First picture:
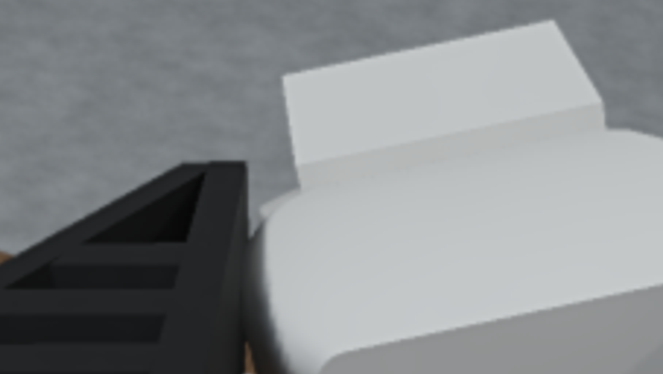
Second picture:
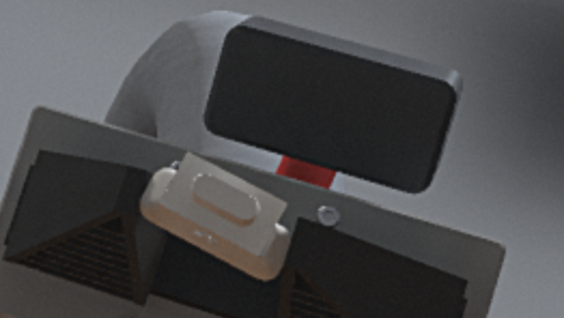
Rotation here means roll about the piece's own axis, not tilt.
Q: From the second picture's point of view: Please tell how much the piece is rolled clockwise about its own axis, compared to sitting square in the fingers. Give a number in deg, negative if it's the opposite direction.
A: 10.4
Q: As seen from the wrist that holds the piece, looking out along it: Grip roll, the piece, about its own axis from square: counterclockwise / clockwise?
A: counterclockwise
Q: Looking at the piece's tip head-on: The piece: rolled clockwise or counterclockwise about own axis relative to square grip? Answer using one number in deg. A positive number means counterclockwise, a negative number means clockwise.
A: -10.4
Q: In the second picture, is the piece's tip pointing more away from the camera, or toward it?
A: toward
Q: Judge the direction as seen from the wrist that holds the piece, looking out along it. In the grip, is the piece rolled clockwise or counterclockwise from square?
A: counterclockwise
